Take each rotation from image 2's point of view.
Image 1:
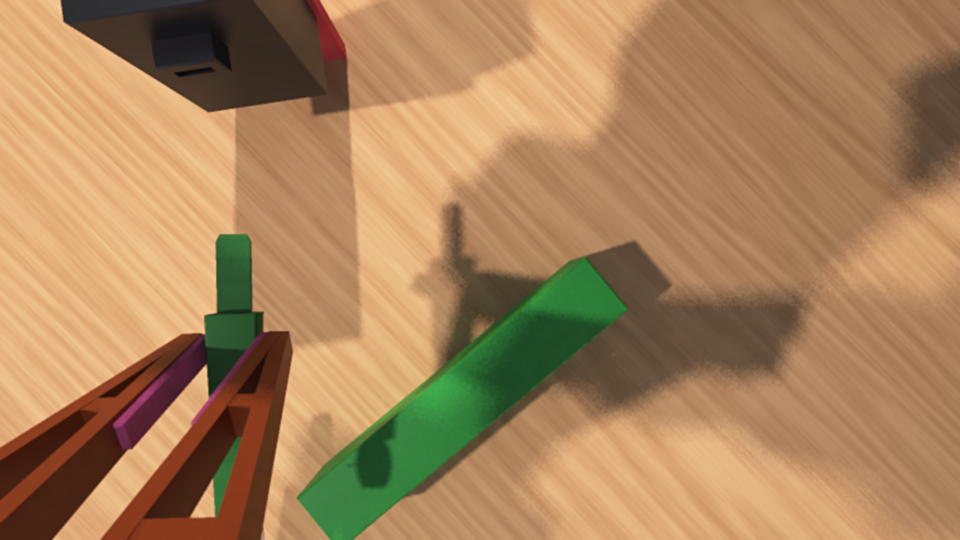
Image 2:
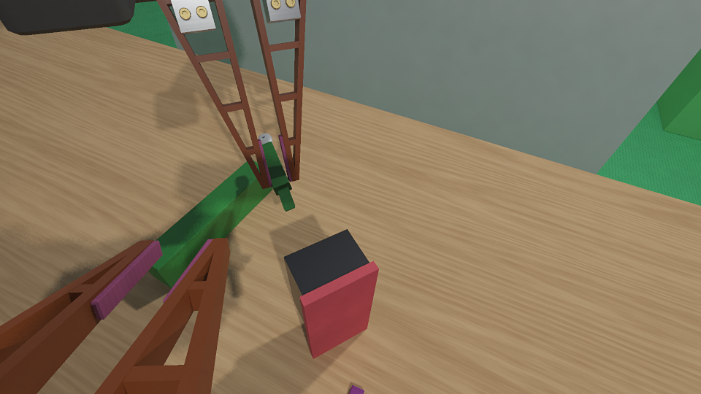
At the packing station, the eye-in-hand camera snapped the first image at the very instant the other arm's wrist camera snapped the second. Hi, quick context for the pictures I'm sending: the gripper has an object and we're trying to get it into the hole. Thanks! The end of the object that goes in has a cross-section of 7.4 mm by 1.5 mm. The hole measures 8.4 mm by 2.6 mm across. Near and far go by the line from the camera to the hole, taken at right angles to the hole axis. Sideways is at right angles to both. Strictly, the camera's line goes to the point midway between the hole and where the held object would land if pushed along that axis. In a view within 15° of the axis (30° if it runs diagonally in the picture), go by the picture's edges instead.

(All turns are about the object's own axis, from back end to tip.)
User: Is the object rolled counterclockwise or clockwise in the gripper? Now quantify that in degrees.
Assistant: 12° counterclockwise
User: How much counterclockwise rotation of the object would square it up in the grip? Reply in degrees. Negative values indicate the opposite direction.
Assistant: -12
